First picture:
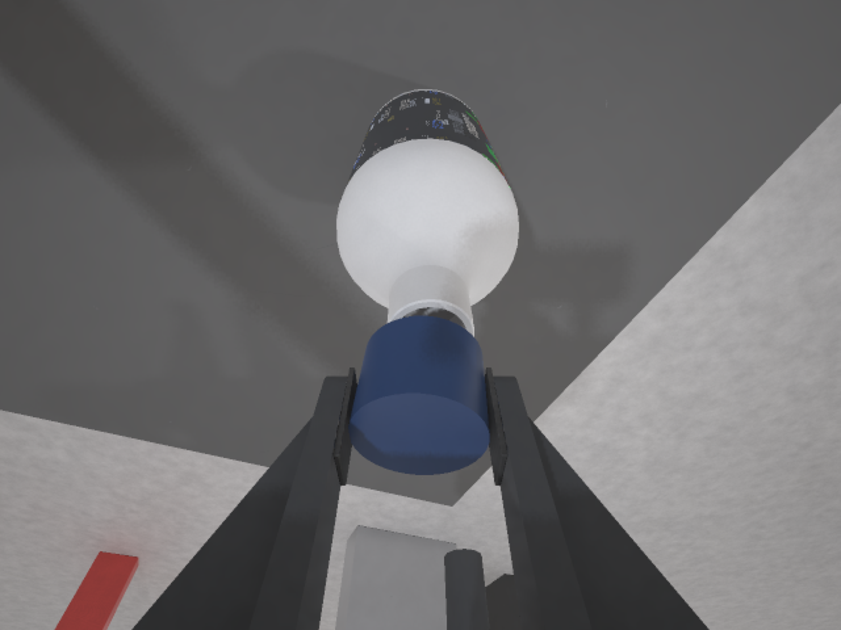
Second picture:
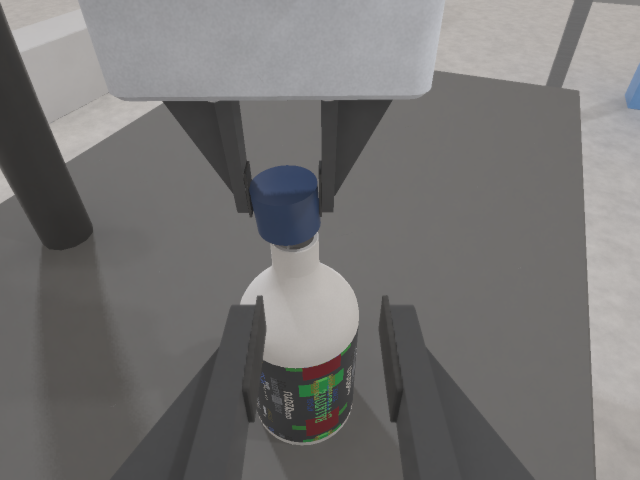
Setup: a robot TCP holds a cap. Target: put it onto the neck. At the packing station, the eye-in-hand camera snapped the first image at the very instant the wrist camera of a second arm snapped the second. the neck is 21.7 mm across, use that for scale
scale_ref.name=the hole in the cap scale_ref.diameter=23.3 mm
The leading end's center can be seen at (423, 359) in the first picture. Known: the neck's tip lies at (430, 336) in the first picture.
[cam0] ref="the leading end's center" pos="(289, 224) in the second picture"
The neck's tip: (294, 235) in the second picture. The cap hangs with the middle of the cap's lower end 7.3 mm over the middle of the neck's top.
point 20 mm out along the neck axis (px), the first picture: (432, 400)
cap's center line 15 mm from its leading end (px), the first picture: (420, 412)
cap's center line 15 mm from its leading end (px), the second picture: (285, 196)
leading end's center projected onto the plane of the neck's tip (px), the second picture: (290, 237)
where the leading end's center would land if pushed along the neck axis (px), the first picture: (423, 338)

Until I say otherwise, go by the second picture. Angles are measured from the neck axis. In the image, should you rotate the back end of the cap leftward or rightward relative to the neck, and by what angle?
Rightward, 3°

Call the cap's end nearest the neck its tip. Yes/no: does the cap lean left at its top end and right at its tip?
yes

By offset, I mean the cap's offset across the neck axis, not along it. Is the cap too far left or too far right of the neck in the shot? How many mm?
Left, 2 mm

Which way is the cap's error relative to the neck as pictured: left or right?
Left

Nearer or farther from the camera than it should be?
nearer
